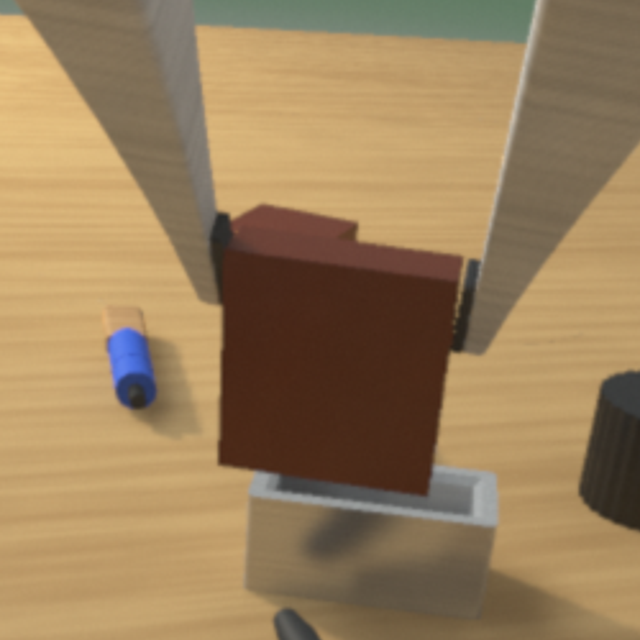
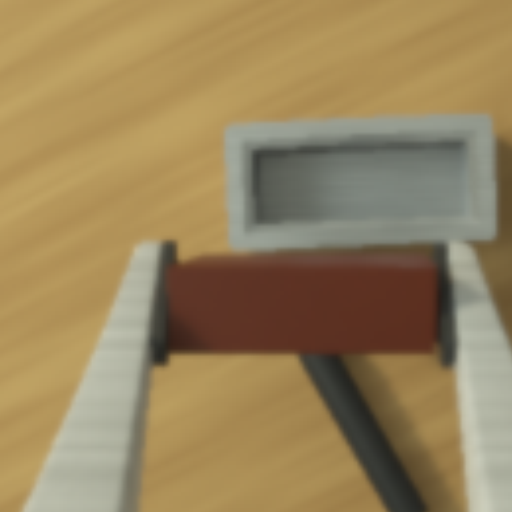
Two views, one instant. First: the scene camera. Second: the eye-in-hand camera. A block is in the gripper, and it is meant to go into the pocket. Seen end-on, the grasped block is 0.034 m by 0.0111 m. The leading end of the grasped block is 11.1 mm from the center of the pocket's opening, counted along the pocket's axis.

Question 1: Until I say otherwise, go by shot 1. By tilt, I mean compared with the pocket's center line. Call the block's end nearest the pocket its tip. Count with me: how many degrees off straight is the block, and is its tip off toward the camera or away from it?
2 degrees, away from the camera.

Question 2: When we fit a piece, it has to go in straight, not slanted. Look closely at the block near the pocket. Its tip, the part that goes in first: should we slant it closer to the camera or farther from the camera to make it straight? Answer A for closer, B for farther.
A

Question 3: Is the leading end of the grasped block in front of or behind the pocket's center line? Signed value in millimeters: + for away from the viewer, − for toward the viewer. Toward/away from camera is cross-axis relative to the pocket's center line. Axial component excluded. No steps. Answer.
-16.6

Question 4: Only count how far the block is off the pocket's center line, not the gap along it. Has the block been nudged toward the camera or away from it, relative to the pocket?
Toward it

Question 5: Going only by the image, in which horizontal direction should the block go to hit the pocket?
Rightward

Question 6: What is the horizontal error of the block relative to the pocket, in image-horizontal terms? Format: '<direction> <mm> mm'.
left 8.6 mm

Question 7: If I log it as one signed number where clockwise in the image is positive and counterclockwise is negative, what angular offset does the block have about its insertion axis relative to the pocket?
3°

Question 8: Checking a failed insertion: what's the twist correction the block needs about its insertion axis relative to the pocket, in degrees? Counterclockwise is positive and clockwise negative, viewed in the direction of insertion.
3°
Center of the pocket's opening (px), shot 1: (376,483)
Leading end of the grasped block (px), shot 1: (327,465)
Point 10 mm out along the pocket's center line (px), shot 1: (382,433)
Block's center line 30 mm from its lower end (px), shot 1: (343,289)
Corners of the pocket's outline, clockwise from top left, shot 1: (284,456), (474,480), (474,512), (274,487)
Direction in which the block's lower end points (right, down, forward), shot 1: [-0.09, 0.83, 0.55]
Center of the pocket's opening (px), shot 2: (360,181)
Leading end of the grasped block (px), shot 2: (313,290)
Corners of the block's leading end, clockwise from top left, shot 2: (203,254), (424,254), (424,326), (204,325)
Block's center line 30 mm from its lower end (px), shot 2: (304,306)
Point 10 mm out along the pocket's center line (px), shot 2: (360,177)
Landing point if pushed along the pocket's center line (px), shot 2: (316,288)
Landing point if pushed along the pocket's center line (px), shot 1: (322,524)

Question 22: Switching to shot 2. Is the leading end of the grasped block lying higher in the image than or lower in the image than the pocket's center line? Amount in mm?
Lower, 17.3 mm

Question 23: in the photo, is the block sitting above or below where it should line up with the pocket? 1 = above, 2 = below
2
